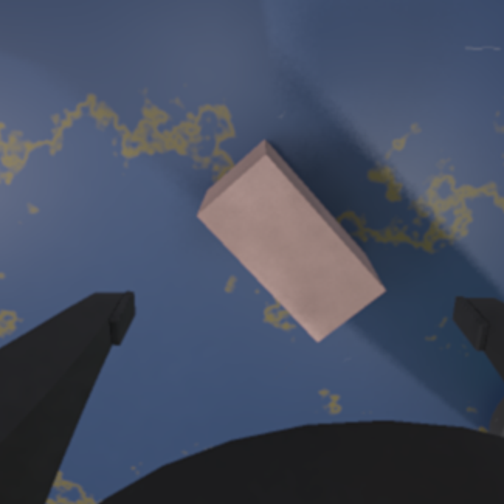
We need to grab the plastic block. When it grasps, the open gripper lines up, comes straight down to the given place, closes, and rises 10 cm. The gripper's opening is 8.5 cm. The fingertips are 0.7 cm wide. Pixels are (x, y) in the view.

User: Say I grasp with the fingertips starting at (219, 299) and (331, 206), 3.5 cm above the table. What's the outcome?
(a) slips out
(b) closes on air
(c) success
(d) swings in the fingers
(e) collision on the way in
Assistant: c
